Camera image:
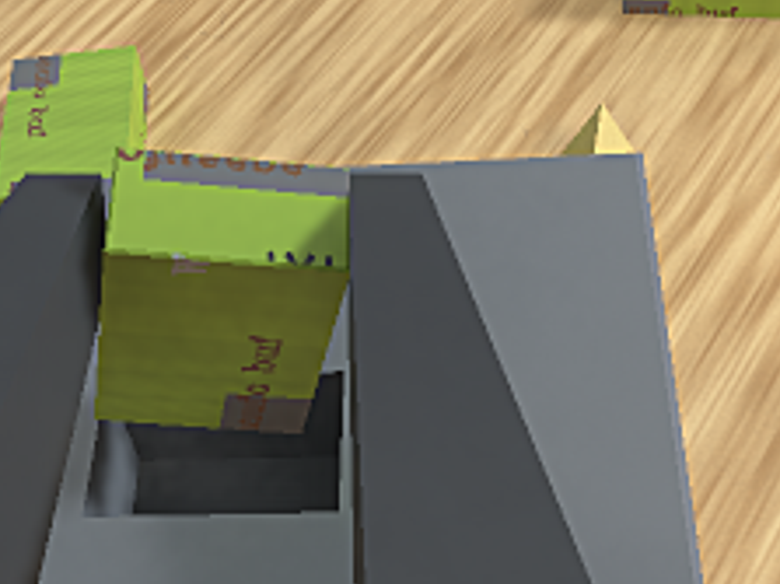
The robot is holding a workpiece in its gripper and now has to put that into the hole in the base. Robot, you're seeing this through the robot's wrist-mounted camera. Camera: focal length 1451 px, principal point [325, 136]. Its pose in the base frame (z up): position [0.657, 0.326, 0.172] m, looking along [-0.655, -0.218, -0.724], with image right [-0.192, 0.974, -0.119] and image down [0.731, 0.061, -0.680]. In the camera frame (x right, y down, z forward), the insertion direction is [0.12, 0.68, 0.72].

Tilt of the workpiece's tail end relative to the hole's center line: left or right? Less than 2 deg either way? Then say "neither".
Right

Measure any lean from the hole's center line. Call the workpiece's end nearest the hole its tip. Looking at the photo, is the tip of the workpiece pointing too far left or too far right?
It's pointing too far left.

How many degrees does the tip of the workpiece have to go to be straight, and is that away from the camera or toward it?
10°, toward the camera

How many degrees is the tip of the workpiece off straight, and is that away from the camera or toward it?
10°, away from the camera

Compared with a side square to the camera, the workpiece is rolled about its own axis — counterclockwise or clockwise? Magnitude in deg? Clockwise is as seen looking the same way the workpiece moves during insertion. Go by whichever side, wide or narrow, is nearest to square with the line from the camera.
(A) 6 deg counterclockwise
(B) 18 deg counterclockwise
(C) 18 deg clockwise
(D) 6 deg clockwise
A

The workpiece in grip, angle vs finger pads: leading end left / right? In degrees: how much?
9 deg left

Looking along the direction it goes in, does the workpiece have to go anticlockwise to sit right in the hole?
No

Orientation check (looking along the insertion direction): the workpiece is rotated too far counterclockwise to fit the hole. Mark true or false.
True

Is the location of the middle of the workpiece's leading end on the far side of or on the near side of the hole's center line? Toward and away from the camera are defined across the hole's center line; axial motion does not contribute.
Far side

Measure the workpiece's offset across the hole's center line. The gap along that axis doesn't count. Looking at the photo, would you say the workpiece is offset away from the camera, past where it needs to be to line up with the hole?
Yes

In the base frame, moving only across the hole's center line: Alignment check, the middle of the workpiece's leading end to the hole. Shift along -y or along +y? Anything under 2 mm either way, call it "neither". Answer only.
neither

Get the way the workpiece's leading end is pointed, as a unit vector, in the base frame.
[-0.04, -0.28, -0.96]

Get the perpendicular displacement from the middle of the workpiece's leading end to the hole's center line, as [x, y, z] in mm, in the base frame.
[2.0, 0.5, 0.0]

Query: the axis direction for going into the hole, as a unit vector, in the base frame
[0.00, 0.00, -1.00]

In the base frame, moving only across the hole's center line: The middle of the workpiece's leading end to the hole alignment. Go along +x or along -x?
+x

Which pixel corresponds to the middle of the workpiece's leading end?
[201, 379]

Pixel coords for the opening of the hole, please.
[216, 442]

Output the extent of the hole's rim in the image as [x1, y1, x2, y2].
[81, 371, 344, 517]

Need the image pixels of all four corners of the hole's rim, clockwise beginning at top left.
[106, 378], [344, 371], [338, 512], [81, 517]

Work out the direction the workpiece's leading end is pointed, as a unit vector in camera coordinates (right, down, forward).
[-0.15, 0.61, 0.78]

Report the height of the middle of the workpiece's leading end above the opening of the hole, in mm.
10.5

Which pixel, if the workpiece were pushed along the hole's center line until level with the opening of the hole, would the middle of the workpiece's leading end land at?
[217, 427]

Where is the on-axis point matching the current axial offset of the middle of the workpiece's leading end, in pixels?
[201, 394]
